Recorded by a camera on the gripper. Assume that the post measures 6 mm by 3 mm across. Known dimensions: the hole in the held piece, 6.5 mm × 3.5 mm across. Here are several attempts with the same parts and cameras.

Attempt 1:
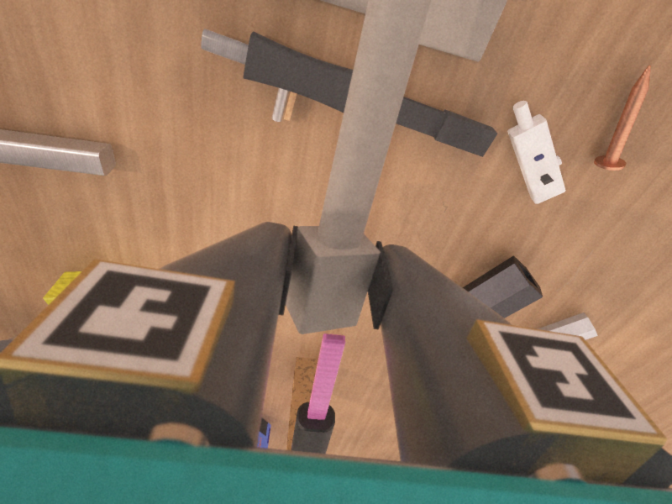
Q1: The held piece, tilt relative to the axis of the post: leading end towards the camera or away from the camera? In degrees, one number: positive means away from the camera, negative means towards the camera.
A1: -10

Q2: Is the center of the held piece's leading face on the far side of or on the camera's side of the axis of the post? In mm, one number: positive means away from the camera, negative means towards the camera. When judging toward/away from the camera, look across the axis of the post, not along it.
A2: 1.1

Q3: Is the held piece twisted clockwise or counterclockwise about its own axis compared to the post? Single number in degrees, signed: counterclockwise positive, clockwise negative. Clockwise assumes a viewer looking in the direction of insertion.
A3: 23

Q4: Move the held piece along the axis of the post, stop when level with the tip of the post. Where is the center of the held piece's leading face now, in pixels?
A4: (316, 330)

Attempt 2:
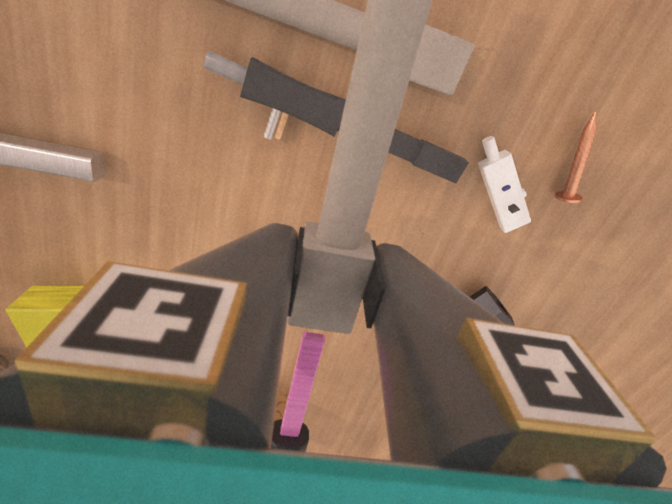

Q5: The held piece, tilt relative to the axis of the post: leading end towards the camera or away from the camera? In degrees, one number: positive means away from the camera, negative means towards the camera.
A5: 0

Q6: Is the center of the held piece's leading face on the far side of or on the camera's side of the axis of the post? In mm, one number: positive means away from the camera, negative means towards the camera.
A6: 0.0

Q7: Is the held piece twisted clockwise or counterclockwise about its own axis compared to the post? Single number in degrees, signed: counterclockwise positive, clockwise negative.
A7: 0

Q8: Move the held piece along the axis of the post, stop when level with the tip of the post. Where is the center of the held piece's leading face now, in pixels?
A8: (314, 334)

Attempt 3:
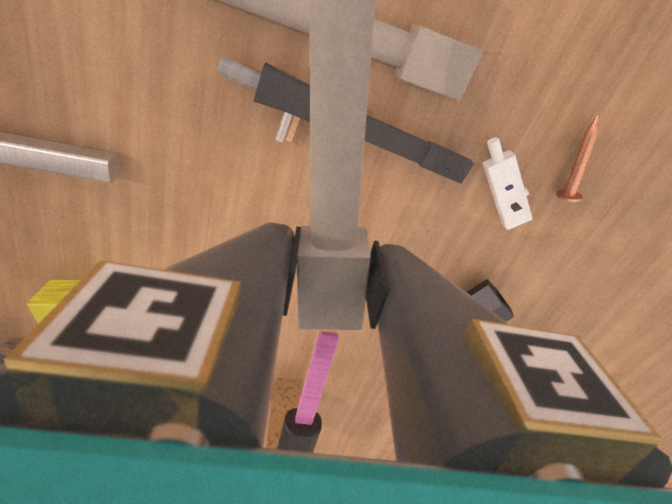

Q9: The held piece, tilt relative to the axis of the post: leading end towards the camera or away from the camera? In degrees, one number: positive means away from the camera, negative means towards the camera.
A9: 3

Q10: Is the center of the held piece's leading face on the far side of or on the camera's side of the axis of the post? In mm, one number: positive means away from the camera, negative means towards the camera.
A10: -4.0

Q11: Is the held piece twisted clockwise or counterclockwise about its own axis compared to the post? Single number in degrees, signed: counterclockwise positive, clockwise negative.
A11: -1

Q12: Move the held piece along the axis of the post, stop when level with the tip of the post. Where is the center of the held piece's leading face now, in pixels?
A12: (322, 342)

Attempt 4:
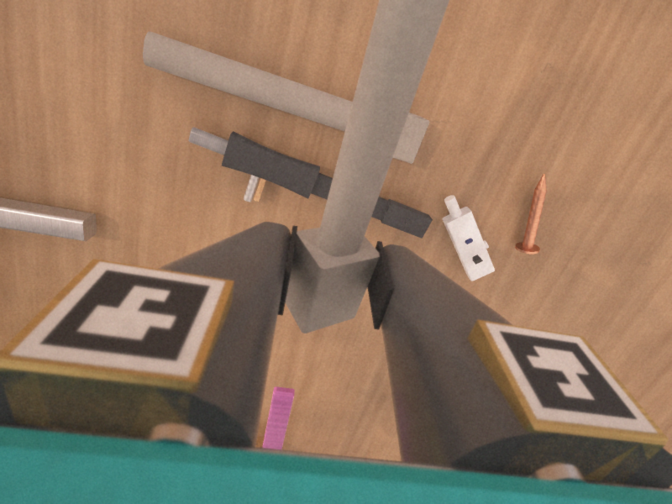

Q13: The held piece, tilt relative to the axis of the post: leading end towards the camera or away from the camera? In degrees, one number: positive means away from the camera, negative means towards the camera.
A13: 13

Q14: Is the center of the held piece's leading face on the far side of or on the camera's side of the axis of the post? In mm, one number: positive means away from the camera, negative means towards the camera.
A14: 2.8

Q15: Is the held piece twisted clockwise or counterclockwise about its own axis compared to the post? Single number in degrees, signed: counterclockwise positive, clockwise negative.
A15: 31

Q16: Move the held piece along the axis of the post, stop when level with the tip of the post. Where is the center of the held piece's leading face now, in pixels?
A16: (300, 385)

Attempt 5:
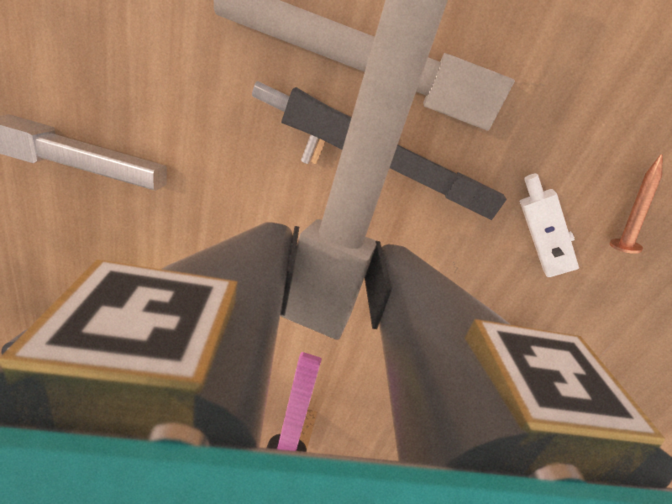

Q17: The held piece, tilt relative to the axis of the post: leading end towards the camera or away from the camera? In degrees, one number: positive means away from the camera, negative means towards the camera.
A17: -5

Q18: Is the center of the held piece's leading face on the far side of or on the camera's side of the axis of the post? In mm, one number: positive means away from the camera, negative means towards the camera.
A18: 0.1

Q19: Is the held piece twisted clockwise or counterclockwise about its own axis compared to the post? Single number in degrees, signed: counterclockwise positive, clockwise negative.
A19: -6

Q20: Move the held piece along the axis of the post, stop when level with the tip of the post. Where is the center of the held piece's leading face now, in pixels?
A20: (306, 355)

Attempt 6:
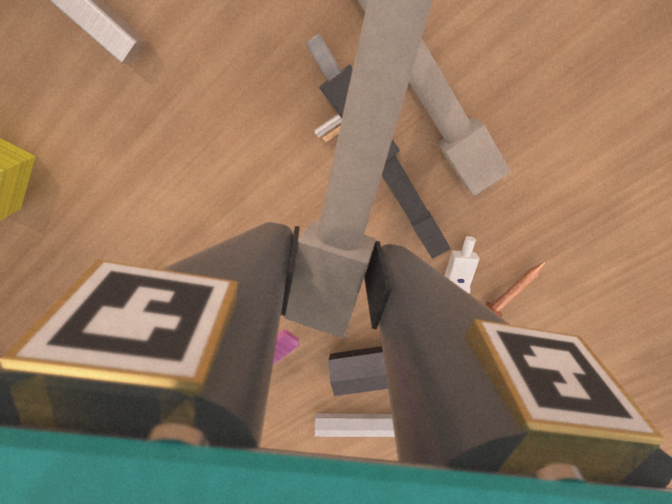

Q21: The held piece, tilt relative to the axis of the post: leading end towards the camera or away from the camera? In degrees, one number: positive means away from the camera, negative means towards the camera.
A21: 18

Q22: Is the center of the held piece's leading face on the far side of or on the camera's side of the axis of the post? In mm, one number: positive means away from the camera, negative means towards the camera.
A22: -3.7

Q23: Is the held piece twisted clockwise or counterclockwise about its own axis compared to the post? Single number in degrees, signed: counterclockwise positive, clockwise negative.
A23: -15

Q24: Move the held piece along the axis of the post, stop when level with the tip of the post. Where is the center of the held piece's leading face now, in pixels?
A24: (285, 339)
